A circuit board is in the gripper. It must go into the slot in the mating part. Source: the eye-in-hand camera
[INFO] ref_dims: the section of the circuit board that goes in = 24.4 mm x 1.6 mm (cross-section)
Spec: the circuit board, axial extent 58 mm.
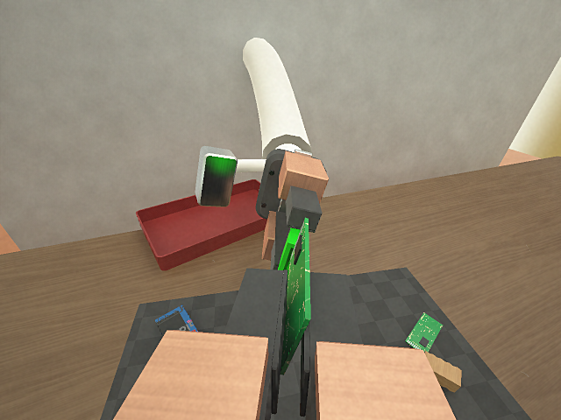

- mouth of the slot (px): (287, 264)
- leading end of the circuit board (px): (298, 239)
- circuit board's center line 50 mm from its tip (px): (294, 324)
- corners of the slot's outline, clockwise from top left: (290, 247), (294, 248), (283, 280), (280, 279)
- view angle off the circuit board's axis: 31 degrees
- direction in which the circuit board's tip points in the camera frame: [0.06, -0.42, 0.91]
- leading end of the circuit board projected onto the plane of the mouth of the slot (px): (300, 227)
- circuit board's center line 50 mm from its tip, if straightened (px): (283, 328)
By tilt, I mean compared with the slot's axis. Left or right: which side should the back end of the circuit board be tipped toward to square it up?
Left
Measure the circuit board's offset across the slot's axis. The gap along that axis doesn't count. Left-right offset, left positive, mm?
-3.6 mm
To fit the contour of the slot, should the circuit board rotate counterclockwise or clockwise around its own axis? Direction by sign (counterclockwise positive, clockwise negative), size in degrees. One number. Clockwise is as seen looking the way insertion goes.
+1
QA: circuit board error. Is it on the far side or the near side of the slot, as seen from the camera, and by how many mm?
Near side, 26.7 mm
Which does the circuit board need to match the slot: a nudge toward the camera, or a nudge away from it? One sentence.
It needs a nudge away from the camera.
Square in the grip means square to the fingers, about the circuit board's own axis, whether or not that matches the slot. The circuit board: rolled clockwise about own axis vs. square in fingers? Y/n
yes
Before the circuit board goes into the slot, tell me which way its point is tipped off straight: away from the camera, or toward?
Away
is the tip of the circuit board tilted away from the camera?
yes
